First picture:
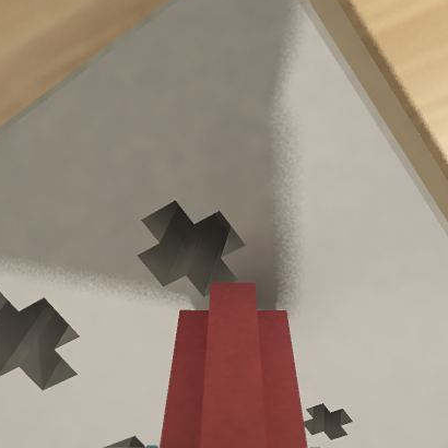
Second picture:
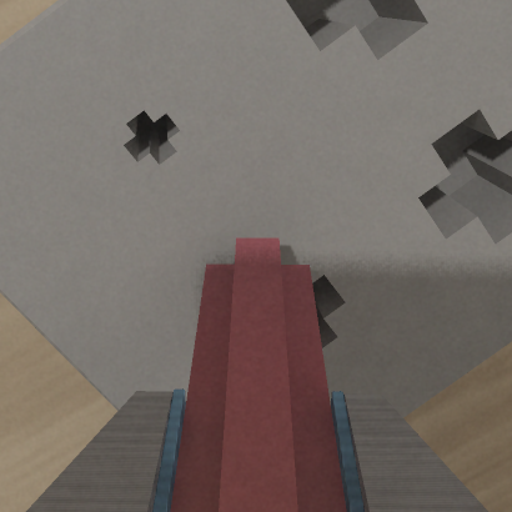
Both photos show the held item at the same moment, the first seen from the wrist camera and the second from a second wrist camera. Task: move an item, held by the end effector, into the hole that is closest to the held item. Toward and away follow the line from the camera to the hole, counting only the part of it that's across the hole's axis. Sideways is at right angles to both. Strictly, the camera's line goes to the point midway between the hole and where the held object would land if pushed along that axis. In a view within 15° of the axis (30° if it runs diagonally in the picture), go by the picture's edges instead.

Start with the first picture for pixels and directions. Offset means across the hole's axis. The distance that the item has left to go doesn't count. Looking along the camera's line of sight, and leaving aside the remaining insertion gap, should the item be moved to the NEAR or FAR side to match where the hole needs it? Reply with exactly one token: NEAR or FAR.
NEAR

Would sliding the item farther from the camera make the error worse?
Yes

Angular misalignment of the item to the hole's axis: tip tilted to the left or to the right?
Left

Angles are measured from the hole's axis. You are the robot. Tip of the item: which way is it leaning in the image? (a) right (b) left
b

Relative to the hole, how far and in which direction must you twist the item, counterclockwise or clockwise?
Twist it 35° counterclockwise.

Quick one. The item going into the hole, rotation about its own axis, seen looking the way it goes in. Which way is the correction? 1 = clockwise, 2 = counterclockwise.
2

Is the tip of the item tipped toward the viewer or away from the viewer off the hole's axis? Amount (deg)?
9° away

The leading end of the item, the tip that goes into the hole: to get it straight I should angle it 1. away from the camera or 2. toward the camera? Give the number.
2
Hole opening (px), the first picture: (189, 250)
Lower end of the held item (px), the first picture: (233, 328)
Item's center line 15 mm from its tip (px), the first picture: (233, 402)
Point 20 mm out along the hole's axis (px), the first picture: (150, 346)
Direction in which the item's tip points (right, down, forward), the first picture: [0.03, -0.36, 0.93]
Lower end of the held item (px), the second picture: (257, 282)
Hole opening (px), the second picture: (296, 316)
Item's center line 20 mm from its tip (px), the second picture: (258, 385)
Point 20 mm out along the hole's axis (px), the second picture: (332, 401)
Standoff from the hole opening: 4.9 mm
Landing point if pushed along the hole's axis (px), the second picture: (252, 266)
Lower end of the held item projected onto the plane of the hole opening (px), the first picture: (238, 307)
